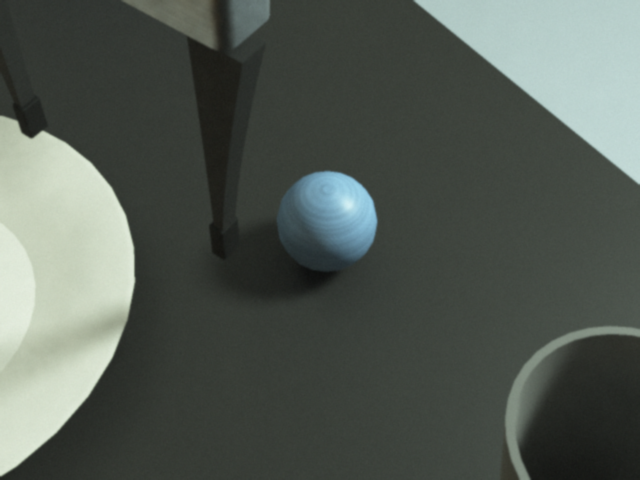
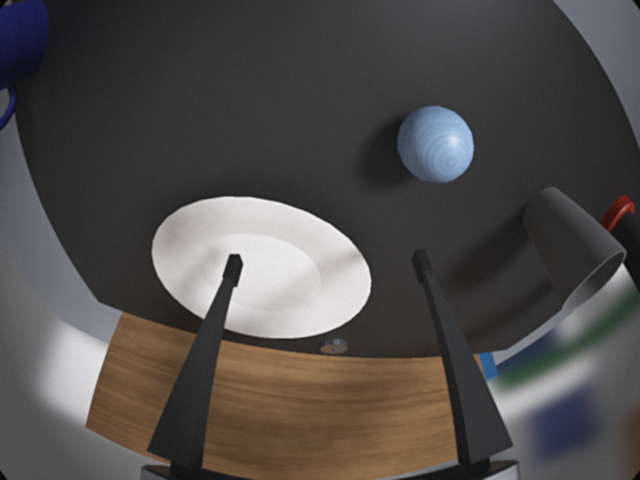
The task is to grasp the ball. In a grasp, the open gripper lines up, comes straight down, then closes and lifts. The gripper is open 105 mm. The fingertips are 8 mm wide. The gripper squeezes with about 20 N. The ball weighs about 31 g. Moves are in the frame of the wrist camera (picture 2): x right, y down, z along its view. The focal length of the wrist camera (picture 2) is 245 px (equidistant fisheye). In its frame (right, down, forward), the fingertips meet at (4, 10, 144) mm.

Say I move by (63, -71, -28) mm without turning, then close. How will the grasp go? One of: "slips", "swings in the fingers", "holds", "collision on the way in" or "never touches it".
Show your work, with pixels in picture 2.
Open fingertips: (349, 125) and (508, 142)
Their height above the table: 28 mm
Way in: clear.
The fingers overlap it by 18 mm from their tips.
Width at the pads: 43 mm
Once gripped, the pads press on it about 15° from head-on.
Weight: about 31 g
Center of mass: (435, 144), 10 mm horizontally from the middle of where it's gripped
The pads can hold that.
Answer: holds

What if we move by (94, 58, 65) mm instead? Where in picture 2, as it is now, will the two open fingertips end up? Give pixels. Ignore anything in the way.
(370, 317) and (470, 306)

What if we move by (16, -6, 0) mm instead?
(267, 249) and (435, 245)

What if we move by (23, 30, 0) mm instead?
(279, 307) and (443, 299)

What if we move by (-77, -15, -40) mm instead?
(107, 234) and (273, 226)

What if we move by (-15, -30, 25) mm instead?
(233, 214) and (379, 210)

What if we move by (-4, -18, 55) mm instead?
(258, 232) and (383, 229)

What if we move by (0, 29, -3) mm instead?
(242, 305) and (412, 302)

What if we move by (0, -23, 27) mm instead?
(253, 224) and (399, 220)
